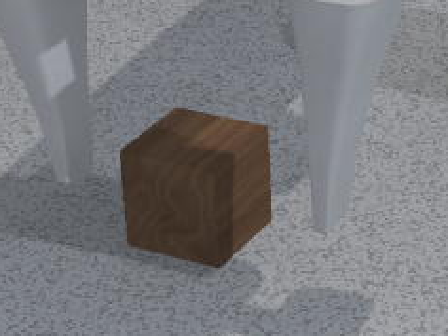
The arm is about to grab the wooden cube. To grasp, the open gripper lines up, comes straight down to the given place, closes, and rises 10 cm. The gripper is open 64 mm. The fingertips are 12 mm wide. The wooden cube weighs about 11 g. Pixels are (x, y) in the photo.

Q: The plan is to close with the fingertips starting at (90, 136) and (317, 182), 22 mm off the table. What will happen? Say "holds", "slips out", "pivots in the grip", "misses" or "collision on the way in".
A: holds
